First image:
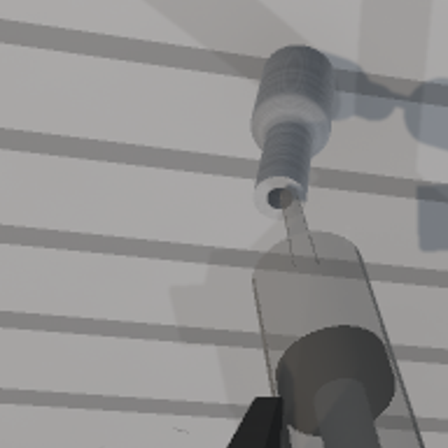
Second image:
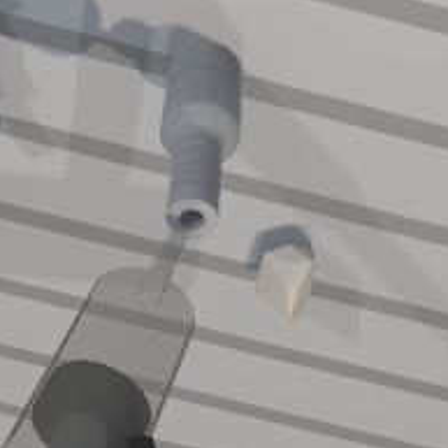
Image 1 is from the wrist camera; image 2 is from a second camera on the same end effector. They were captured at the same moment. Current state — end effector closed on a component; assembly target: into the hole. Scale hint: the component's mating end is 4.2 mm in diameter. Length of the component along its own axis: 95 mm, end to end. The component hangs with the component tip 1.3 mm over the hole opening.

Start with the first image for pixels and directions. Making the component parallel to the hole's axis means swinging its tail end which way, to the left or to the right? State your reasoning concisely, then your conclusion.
Tip at [288, 193]
50 mm back along its center line: [337, 386]
If it were straight, that would be at [261, 381]
The difference has a component of 76.1 px to the right
At about 6.95 px/mm, that's 76.1 / 6.95 = 10.9 mm
Its tail end leans asin(10.9 / 50) = 13° that way, so its tip points to the left
Answer: Left

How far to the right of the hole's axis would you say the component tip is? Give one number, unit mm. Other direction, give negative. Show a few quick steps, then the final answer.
Tip at [288, 193], hole at [279, 198]
Gap along the axis ≈ 1.3 mm
Pushed straight in, it lands at [288, 190]
Its miss has a component of 7.7 px to the right
Scale that way ≈ 5.28 px/mm
Offset = 7.7 / 5.28 = 1.5 mm
Answer: 1.5

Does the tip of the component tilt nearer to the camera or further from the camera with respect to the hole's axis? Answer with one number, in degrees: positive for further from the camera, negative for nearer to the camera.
-1

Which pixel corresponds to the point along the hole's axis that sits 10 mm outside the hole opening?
[275, 228]

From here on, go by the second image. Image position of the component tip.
[181, 230]

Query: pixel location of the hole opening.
[191, 219]

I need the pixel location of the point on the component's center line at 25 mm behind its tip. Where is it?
[141, 313]

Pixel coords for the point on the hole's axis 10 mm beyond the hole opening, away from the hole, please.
[188, 254]

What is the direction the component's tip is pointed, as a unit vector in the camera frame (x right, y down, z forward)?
[0.32, -0.52, 0.79]

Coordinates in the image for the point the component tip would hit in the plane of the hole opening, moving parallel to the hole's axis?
[181, 225]

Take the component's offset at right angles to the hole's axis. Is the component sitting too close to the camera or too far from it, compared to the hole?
Too far

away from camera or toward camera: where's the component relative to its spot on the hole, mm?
away from camera, 1.9 mm
